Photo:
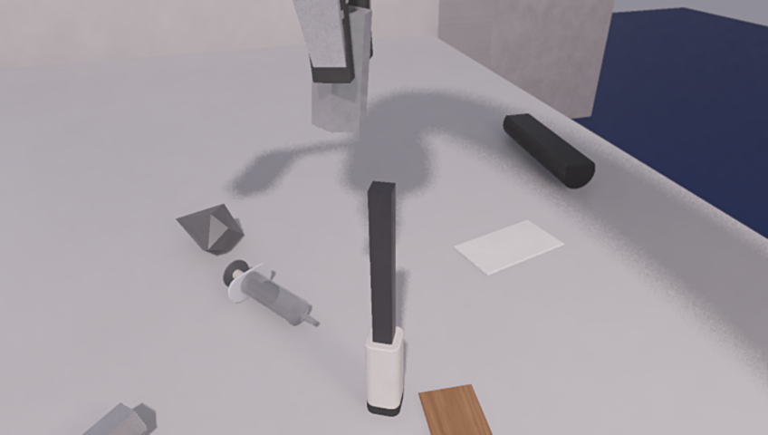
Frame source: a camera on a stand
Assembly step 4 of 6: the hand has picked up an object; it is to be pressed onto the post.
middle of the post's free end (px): [381, 187]
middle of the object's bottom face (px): [339, 123]
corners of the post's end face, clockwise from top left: [372, 180], [396, 182], [391, 194], [366, 192]
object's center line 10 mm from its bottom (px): [339, 97]
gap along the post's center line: 24.5 mm
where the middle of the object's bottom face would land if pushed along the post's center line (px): [342, 181]

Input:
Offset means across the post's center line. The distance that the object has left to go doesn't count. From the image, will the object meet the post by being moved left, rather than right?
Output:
No

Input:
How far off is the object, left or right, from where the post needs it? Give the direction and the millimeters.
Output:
15.2 mm left

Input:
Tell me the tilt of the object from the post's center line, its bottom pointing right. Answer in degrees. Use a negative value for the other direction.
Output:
-5

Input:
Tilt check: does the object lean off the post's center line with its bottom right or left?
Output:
left

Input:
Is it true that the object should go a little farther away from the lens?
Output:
No

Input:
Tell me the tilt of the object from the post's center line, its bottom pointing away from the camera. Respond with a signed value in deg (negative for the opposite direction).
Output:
-1
